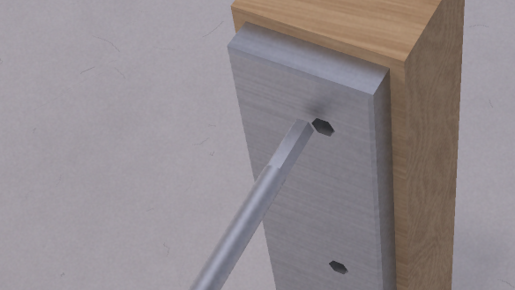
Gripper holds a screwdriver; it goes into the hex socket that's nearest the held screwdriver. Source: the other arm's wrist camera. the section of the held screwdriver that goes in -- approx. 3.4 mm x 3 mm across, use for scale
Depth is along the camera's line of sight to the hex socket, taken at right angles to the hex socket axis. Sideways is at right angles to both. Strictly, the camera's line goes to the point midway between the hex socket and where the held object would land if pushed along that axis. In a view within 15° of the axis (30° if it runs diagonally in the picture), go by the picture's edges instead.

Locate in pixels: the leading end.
(303, 126)
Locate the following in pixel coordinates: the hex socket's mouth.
(323, 127)
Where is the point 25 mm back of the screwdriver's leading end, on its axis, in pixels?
(225, 256)
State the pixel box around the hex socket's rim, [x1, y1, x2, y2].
[311, 118, 334, 136]
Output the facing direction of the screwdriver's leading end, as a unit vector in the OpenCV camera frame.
[0.35, -0.62, 0.70]
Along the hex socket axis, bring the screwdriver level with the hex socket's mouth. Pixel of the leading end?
(309, 118)
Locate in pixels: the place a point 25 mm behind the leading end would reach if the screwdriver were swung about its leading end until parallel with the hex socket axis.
(213, 264)
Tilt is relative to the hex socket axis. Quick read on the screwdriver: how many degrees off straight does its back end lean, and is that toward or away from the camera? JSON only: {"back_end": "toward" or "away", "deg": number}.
{"back_end": "toward", "deg": 8}
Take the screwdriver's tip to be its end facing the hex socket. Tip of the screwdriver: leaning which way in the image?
Left
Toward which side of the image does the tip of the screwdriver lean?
Left
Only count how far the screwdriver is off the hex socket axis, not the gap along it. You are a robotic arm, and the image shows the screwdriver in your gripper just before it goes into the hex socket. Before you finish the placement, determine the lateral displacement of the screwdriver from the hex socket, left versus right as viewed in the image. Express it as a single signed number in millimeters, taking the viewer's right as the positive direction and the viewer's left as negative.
-2.4 mm
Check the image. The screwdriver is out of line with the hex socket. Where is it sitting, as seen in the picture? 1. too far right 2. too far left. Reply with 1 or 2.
2
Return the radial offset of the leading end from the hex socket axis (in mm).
2.4 mm
